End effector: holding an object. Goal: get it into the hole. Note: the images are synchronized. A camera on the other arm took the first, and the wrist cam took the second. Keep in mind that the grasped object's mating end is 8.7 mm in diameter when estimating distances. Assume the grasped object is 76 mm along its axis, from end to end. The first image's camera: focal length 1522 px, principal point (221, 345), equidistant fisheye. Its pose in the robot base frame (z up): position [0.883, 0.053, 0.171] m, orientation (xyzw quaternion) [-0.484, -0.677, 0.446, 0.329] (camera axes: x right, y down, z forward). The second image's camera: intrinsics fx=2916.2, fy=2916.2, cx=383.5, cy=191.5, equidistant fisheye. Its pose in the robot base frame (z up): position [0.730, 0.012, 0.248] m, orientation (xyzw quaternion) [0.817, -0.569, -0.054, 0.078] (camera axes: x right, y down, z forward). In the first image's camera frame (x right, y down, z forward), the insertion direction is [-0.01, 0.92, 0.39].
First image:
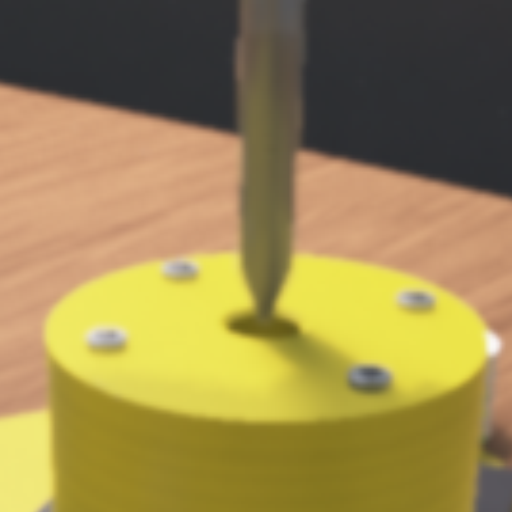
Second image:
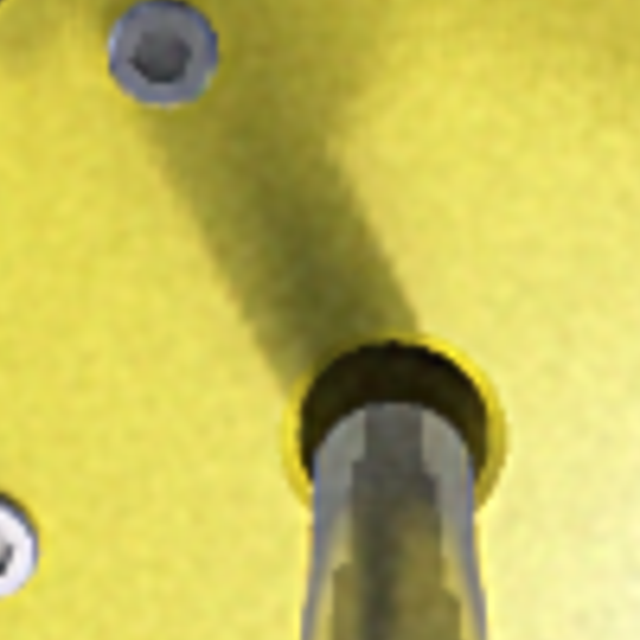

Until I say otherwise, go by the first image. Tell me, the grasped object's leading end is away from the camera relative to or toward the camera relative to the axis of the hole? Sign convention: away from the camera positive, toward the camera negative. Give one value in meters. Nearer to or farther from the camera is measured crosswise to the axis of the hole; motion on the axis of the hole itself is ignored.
0.0001
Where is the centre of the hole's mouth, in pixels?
(264, 322)
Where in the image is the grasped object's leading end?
(264, 321)
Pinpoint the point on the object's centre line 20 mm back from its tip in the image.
(268, 189)
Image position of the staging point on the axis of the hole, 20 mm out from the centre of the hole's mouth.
(267, 190)
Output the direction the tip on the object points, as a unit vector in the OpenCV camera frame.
[-0.01, 0.92, 0.39]
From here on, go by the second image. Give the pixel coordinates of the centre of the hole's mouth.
(393, 439)
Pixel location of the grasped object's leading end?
(392, 441)
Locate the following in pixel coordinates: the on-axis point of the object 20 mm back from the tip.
(393, 551)
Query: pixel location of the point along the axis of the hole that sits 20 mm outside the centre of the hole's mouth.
(394, 548)
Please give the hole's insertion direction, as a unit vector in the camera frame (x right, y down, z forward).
[0.00, -0.19, 0.98]
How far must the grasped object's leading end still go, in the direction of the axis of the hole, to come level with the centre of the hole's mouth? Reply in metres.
0.0002 m
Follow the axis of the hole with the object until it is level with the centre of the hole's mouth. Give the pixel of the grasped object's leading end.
(392, 441)
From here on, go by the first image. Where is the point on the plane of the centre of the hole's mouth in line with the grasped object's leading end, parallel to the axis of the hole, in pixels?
(264, 322)
